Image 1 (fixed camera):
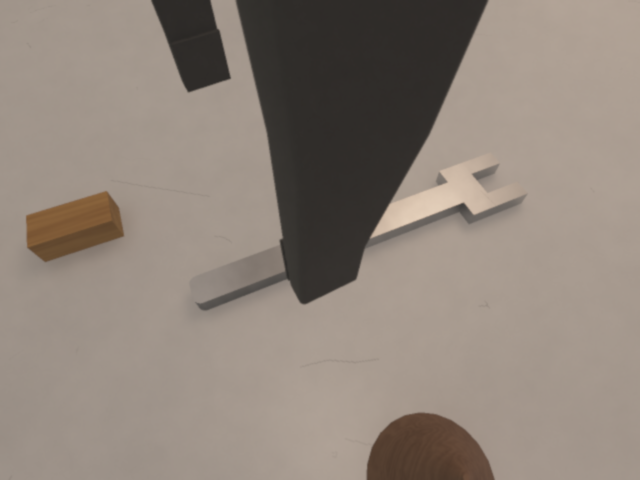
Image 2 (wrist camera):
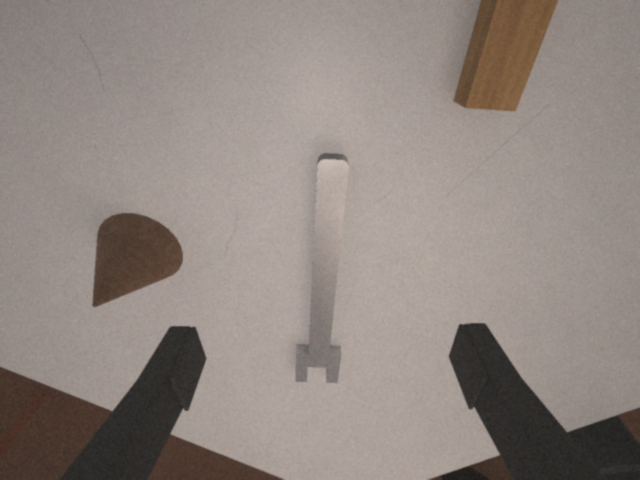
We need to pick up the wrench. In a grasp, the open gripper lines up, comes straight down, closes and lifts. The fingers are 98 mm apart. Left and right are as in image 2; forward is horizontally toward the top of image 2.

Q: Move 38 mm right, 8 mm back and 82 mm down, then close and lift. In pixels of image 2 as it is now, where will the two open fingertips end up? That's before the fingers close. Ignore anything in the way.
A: (306, 242) and (465, 240)

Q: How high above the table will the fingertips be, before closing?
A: 5 mm

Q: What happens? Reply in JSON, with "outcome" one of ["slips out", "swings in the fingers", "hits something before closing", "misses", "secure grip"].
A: {"outcome": "secure grip"}

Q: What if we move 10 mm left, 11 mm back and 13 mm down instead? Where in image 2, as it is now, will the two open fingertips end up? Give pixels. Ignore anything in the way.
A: (194, 334) and (415, 332)

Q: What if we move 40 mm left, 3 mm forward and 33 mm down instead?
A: (137, 281) and (344, 279)

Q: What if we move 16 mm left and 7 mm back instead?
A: (166, 353) and (409, 351)

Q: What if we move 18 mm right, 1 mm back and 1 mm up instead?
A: (248, 346) and (500, 344)
